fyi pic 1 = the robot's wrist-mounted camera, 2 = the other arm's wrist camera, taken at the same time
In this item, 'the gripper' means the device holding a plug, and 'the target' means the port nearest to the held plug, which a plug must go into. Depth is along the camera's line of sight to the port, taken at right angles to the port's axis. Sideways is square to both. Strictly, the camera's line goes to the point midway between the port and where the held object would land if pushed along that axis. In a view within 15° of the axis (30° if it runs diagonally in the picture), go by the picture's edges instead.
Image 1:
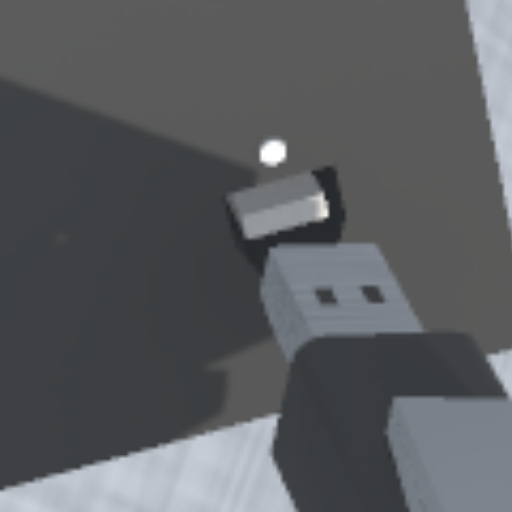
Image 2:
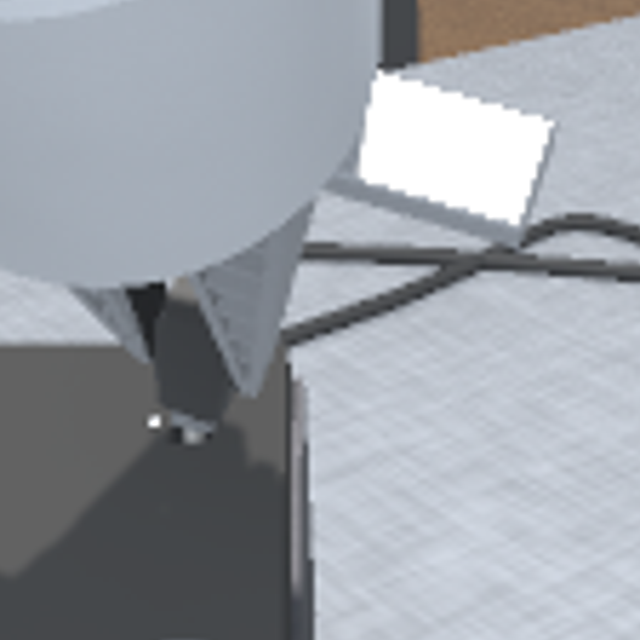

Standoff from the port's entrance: 5 mm
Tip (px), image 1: (312,280)
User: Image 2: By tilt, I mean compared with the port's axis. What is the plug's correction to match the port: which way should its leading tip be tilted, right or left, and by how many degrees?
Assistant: Right, 7 degrees
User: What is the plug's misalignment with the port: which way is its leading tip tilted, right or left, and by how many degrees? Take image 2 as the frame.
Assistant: Left, 7 degrees
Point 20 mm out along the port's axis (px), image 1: (377,384)
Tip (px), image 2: (198,412)
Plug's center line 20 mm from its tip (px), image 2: (200,364)
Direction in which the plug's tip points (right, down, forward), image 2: [-0.19, 0.53, 0.83]
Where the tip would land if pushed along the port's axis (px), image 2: (201,423)
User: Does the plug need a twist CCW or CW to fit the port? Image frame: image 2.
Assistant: It needs a 19° twist CCW.
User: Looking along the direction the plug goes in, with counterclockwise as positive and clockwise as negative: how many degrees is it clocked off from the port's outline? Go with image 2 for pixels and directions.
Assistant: -19°
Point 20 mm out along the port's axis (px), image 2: (177,376)
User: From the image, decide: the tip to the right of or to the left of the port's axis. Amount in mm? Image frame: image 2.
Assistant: 2 mm right
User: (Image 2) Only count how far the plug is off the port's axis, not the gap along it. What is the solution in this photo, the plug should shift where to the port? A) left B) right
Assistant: A
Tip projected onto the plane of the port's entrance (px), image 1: (292,242)
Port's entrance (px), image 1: (288,222)
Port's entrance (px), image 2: (191,423)
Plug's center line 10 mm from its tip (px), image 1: (361,375)
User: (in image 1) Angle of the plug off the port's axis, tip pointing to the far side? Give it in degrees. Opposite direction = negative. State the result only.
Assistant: -7
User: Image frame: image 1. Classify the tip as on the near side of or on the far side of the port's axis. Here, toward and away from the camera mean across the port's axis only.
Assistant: Far side
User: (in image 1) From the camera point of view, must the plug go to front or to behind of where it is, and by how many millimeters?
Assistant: To front, 2 mm
